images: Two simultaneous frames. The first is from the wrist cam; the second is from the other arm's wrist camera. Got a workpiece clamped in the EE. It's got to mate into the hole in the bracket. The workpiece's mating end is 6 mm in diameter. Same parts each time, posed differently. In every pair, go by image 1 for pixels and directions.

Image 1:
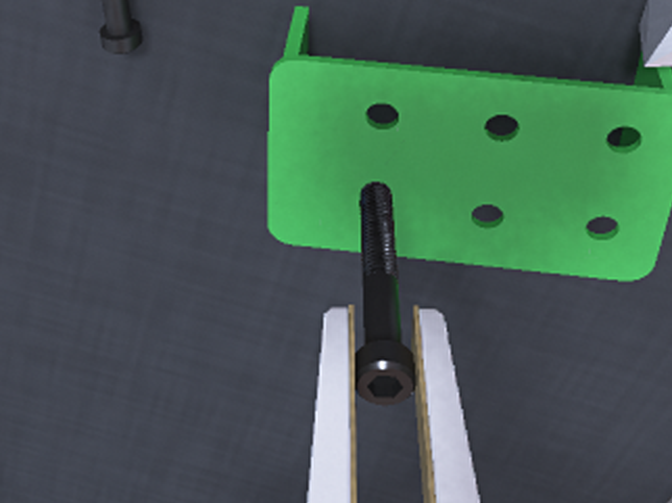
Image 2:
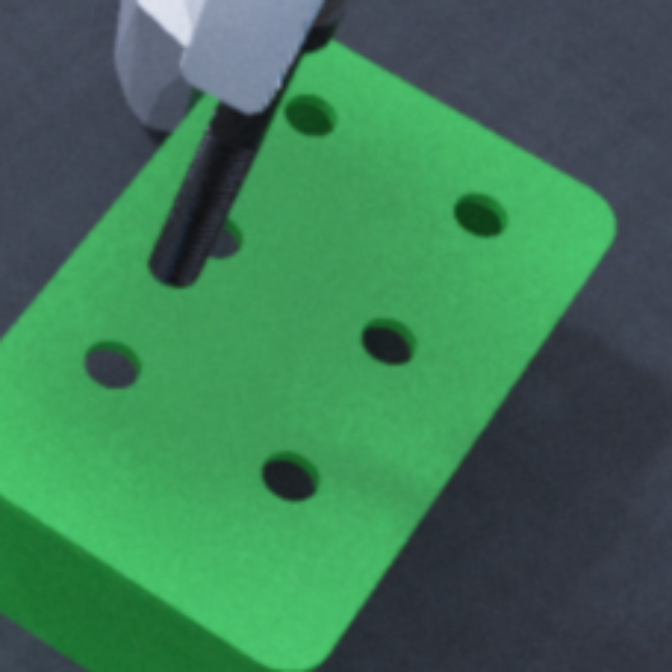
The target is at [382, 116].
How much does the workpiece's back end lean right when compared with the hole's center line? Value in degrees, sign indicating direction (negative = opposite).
4.9
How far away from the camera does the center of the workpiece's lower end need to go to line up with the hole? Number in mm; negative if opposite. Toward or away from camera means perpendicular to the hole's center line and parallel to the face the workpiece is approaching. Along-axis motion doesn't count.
-1.7
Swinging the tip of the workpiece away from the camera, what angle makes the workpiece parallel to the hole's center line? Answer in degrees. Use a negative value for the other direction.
-1.4

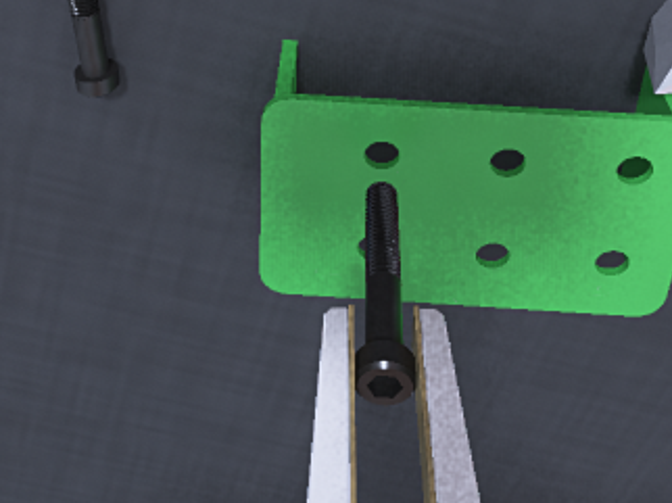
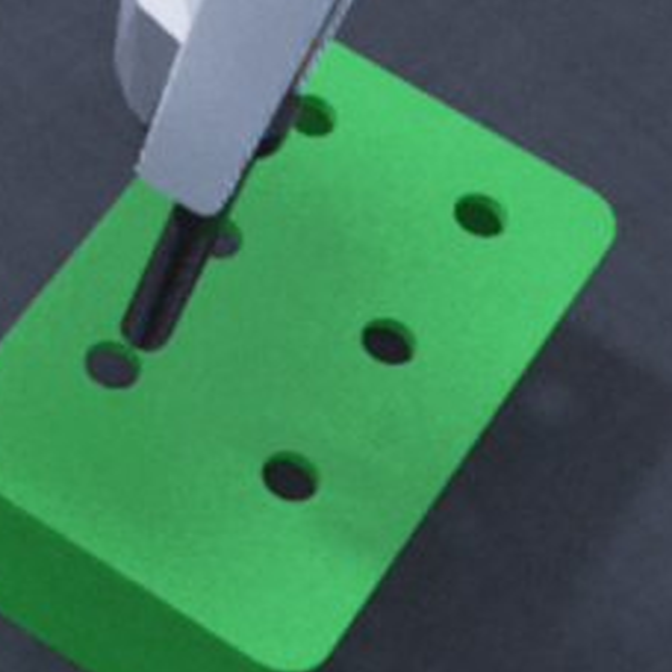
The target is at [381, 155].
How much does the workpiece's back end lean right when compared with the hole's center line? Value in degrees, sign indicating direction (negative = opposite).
0.0
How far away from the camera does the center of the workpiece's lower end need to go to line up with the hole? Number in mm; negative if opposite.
-1.7
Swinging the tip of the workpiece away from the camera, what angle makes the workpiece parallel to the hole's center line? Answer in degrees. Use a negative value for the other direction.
-0.1

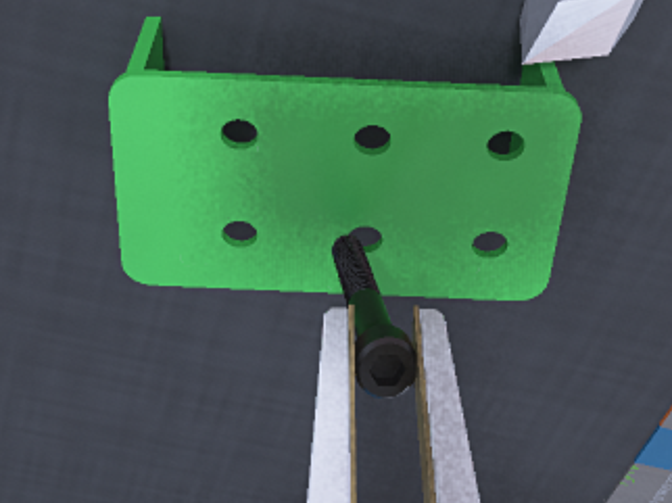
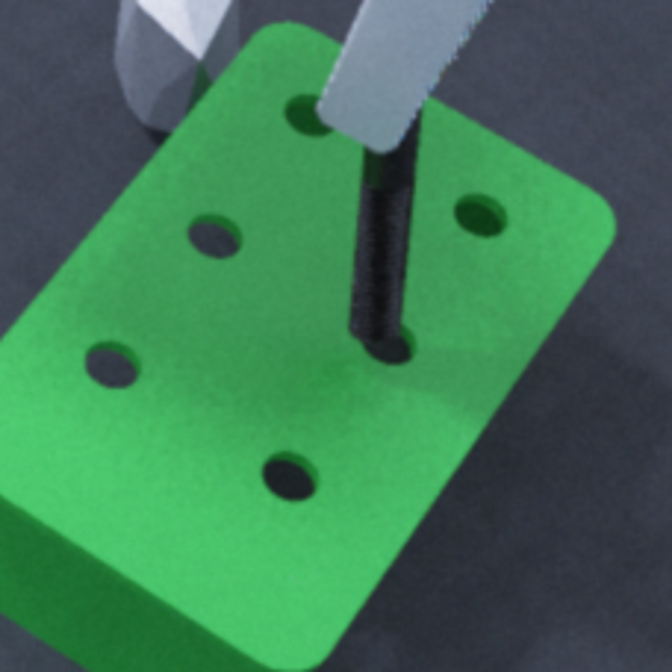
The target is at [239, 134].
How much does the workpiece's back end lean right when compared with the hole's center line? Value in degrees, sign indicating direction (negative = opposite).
6.5
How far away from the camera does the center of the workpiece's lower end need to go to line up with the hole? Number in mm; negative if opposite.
-21.6
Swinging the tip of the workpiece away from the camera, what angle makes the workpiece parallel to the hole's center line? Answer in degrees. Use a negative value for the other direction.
-21.8
